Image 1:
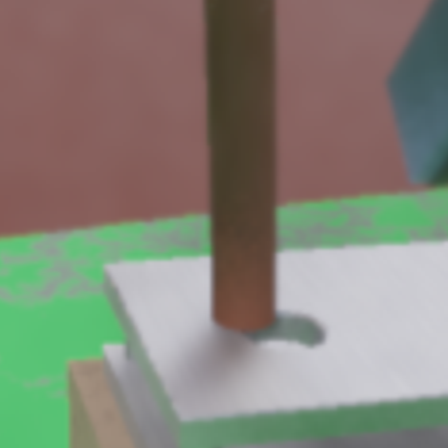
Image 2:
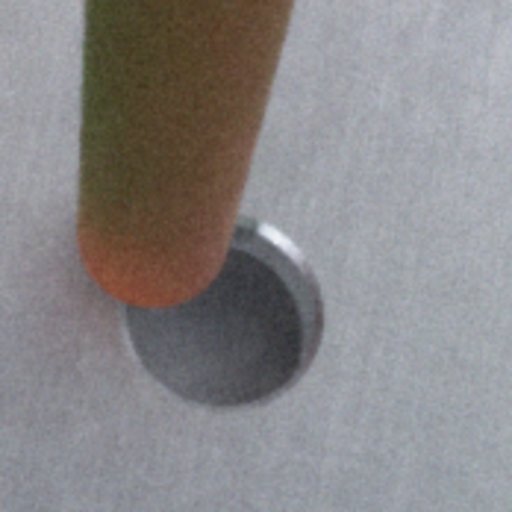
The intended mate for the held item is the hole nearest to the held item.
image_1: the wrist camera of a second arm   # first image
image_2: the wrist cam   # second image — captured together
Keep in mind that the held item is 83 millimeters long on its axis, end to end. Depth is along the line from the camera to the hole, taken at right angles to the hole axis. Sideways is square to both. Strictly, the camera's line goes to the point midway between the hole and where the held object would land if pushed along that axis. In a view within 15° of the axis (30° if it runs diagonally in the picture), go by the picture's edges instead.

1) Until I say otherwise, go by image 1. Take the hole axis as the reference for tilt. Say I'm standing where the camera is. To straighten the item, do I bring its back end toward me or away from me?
Away
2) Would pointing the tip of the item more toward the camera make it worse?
No
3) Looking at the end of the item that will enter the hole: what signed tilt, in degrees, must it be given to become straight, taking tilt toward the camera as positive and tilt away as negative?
2.0°
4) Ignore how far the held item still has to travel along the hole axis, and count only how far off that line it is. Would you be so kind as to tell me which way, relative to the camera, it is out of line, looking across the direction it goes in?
Away from the camera
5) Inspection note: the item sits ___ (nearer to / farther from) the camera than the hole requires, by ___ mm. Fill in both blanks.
Farther from, 1.9 mm
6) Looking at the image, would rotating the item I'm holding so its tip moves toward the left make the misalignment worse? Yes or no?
No
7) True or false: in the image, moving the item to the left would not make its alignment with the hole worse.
False
